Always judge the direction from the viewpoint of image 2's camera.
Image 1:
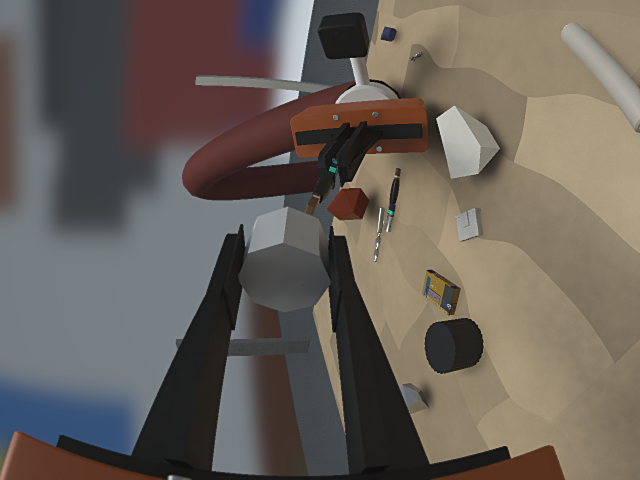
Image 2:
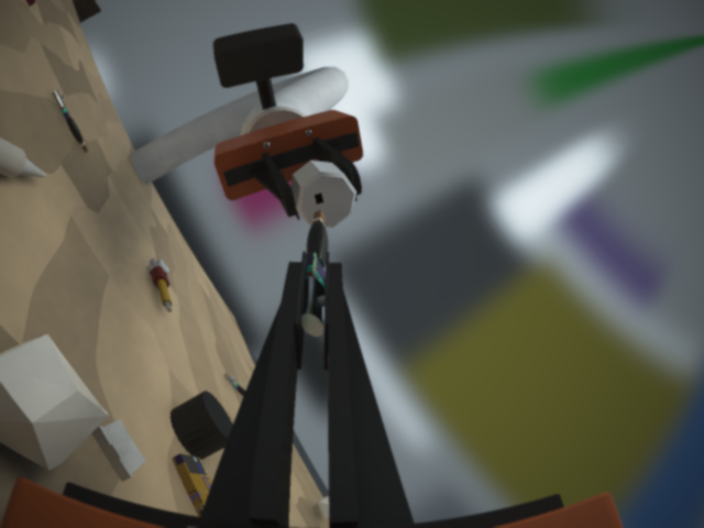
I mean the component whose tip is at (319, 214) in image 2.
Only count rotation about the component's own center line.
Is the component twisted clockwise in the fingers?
No
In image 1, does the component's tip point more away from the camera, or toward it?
Toward
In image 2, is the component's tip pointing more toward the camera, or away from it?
Away
